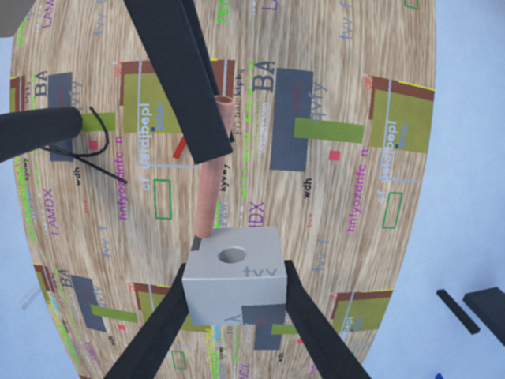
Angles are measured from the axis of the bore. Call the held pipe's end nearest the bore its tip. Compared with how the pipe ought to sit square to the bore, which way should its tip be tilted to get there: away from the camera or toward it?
Toward it
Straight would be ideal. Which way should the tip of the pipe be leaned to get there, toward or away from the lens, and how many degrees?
Toward the lens, 18°
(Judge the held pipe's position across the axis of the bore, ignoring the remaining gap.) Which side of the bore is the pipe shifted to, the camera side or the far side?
The far side, 19 mm.
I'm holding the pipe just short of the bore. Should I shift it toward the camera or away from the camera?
I should shift it toward the camera.
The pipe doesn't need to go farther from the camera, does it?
No, it doesn't.
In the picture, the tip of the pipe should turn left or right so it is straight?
right
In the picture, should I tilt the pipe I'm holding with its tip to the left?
No
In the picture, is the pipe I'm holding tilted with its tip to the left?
Yes
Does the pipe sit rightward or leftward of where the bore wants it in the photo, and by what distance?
Leftward, 13 mm
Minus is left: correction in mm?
13 mm
